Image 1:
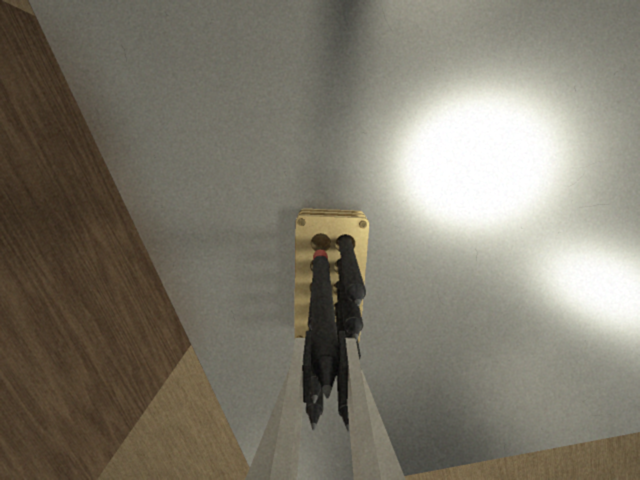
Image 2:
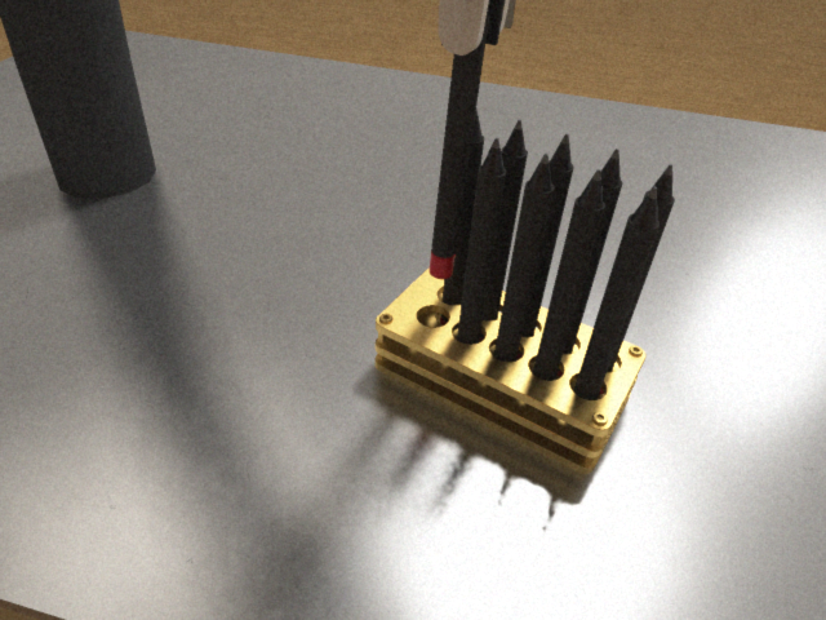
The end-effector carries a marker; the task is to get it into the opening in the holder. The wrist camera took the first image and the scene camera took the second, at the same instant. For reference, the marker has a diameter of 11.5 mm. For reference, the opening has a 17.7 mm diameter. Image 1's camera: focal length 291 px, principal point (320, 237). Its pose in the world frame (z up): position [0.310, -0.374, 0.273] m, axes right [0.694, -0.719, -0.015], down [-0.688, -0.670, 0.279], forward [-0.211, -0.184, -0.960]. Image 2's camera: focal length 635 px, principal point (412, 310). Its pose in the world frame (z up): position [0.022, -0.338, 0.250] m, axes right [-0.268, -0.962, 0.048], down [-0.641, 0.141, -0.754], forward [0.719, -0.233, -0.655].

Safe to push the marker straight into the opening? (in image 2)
Yes. It's lined up and straight, so guide it straight in.
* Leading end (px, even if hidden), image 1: (320, 256)
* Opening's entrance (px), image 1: (320, 243)
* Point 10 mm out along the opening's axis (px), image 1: (320, 246)
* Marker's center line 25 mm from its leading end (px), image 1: (321, 269)
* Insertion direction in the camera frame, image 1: [0.01, -0.28, 0.96]
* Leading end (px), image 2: (440, 273)
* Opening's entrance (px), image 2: (433, 316)
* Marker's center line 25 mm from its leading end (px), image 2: (446, 230)
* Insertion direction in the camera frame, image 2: [-0.05, 0.75, 0.65]
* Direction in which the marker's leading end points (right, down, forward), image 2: [-0.08, 0.77, 0.64]
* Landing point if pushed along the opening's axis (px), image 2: (436, 317)
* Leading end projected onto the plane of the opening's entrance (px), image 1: (320, 245)
